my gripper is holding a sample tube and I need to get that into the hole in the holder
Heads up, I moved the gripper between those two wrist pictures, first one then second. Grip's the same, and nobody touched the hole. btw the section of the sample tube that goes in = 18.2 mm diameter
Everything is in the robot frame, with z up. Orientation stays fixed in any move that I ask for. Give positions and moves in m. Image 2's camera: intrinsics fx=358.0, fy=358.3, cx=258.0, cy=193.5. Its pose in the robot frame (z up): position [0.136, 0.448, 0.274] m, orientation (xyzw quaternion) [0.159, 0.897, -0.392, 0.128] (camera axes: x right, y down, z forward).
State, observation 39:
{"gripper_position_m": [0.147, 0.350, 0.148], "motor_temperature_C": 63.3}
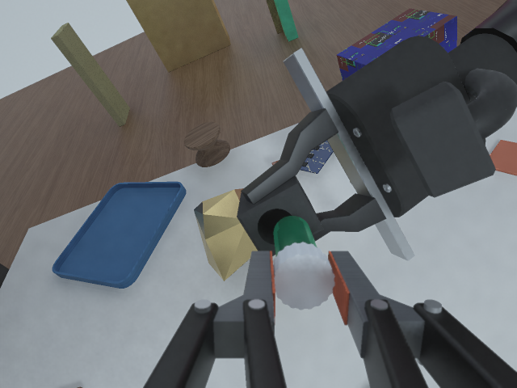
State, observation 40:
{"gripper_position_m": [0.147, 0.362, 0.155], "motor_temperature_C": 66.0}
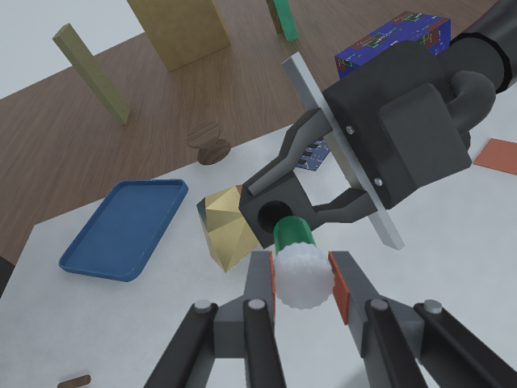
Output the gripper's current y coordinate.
0.362

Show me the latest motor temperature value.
66.0 C

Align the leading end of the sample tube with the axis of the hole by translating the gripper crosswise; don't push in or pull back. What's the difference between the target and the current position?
[0.006, -0.002, 0.005]

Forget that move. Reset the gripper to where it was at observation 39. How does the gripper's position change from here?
[0.000, -0.012, -0.007]
